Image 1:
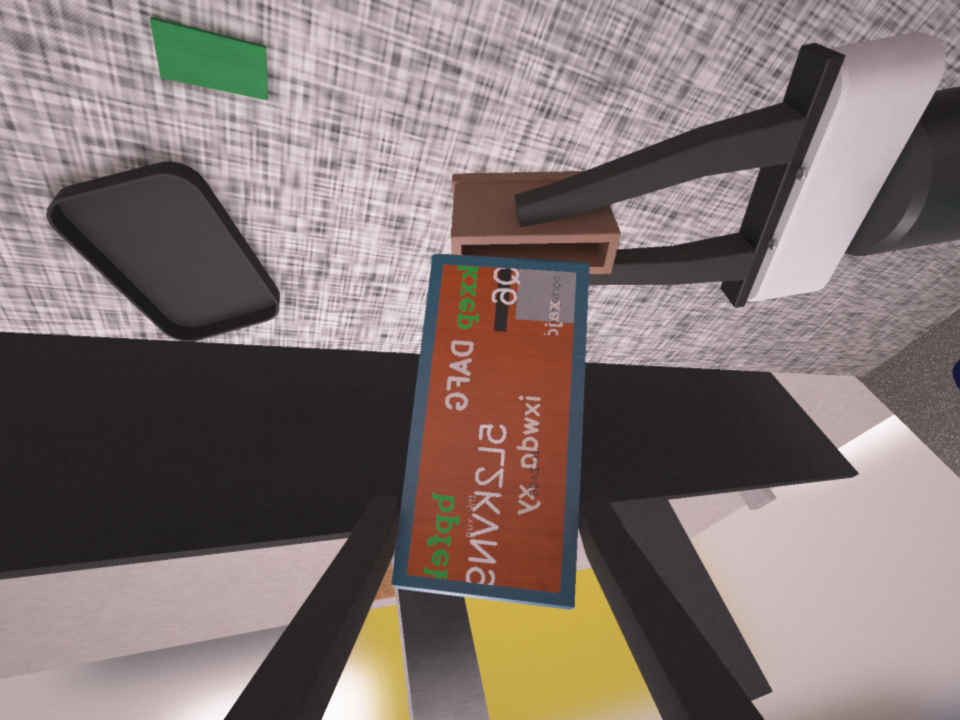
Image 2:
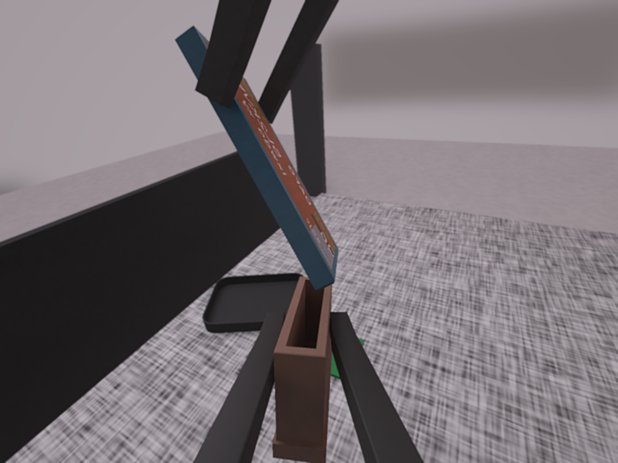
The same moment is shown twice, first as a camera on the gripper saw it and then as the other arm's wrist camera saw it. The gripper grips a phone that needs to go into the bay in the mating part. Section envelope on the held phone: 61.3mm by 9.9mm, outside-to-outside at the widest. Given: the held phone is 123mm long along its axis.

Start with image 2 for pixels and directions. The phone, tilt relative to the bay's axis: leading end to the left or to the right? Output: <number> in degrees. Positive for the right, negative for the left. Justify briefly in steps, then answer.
Leading end at (330,267)
50 mm back along its center line: (285,186)
If it were straight, that would be at (333,174)
The difference has a component of 48.0 px to the left
At about 1.93 px/mm, that's 48.0 / 1.93 = 24.9 mm
Its back end leans asin(24.9 / 50) = 30° that way, so its leading end points to the right
Answer: 30
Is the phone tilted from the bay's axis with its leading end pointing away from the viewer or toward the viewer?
Toward
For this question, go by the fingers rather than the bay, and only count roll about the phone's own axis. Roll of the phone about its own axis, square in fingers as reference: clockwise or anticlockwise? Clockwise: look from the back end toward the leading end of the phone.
Anticlockwise
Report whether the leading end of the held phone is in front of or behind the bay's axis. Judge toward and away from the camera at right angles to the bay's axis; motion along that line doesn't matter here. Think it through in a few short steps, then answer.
Image 2: leading end at (330,267), bay at (309,306)
Image 1: leading end at (509,261), bay at (533,256)
Let g be the gap along the axis, d the offset away from image 2's camera, and s the offset to the right in image 2
s ≈ 10.6 mm
In image 2 it looks 20.8 mm out along the axis: 0.86 g + 0.51 d - 0.02 s = 20.8
In image 1 it looks -9.7 mm across the axis (right is positive): -0.99 d + 0.12 s = -9.7
Solving: g = 17.9 mm, d = 11.1 mm
Answer: Behind
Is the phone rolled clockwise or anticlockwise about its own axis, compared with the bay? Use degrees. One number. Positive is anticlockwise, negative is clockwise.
1
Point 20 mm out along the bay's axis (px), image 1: (537,284)
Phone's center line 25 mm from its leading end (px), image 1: (504,321)
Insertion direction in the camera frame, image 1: [0.00, -0.74, 0.68]
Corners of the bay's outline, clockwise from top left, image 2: (305,279), (325,280), (316,348), (285,346)
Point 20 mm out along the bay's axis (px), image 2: (310,271)
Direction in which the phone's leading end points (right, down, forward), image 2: [0.48, 0.87, 0.07]
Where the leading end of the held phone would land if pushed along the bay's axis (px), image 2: (329,296)
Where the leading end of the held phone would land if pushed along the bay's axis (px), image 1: (508,237)
